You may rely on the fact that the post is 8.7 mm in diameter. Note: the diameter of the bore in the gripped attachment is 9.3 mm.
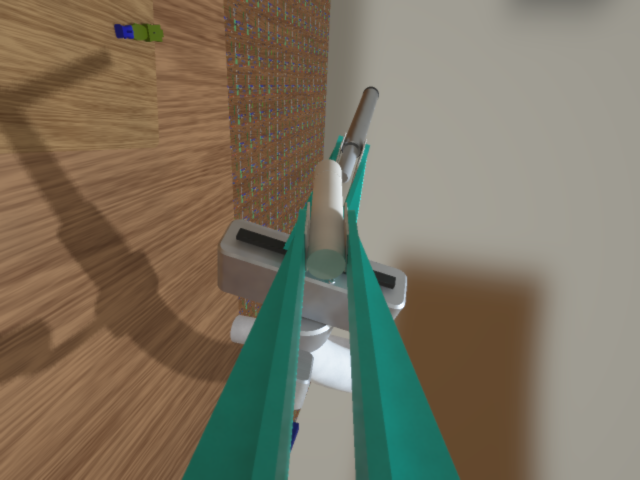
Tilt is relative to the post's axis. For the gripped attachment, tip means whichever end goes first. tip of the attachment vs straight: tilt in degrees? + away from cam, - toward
+9.5°
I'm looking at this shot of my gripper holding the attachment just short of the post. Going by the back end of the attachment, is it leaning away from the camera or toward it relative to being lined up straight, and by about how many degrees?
Toward the camera, 9.5°
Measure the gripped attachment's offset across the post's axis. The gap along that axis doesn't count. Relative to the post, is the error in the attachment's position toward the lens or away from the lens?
Toward the lens
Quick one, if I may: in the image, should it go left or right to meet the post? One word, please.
right
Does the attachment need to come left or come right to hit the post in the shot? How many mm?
Right, 7.9 mm
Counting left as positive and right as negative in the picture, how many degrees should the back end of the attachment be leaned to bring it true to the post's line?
9.2°
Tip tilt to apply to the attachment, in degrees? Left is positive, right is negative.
-9.2°
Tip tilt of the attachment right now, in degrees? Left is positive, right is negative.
+9.2°
